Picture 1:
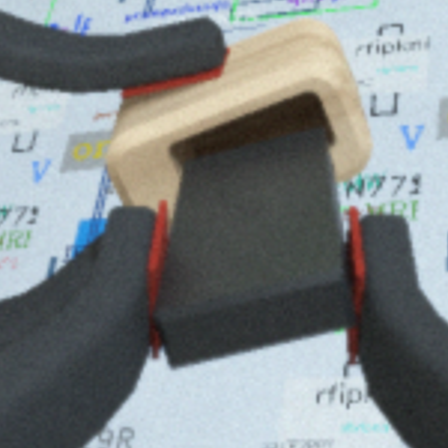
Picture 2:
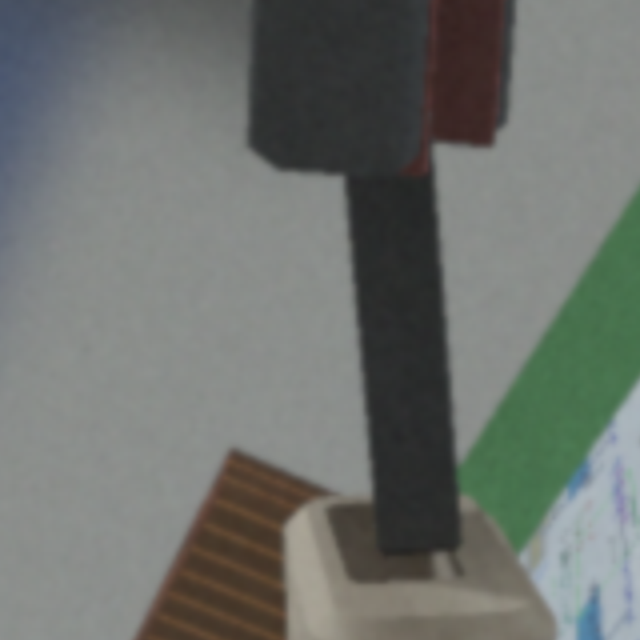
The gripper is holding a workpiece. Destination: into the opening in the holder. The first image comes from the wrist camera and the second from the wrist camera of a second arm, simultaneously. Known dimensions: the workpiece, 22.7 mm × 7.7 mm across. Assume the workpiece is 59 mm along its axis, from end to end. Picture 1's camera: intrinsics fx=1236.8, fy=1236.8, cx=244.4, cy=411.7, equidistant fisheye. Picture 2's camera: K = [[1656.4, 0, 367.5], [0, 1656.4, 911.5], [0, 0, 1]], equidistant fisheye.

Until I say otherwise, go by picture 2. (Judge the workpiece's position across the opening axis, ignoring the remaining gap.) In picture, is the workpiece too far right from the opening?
Yes

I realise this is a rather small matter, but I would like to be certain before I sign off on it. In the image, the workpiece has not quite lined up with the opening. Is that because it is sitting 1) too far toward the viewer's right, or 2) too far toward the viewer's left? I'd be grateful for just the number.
1

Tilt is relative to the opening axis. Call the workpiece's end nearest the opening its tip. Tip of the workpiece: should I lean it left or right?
Left.

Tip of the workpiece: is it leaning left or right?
Right.

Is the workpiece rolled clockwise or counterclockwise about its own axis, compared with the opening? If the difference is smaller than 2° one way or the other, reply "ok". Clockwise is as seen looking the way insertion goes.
clockwise

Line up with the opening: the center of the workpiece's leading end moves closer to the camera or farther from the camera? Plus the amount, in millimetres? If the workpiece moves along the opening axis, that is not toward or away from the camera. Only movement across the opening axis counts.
closer, 0.5 mm

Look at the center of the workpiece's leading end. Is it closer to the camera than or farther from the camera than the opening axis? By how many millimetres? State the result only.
farther, 0.5 mm

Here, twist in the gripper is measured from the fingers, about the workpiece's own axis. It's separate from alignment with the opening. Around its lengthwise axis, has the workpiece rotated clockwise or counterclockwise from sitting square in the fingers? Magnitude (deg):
counterclockwise, 17°

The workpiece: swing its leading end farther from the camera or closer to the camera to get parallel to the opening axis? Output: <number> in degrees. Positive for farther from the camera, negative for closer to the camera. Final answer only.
0
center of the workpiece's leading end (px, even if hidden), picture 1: [259, 164]
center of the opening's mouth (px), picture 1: [252, 145]
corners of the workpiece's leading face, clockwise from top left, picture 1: [187, 161], [320, 128], [331, 167], [199, 199]
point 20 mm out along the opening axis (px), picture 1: [253, 195]
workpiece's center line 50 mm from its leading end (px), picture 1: [255, 291]
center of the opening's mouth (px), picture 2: [390, 538]
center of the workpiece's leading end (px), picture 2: [418, 520]
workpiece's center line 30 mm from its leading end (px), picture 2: [393, 209]
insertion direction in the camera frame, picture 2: [0.01, 0.86, 0.51]
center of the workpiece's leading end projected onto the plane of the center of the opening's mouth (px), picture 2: [418, 537]
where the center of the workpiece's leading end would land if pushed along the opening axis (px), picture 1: [259, 160]
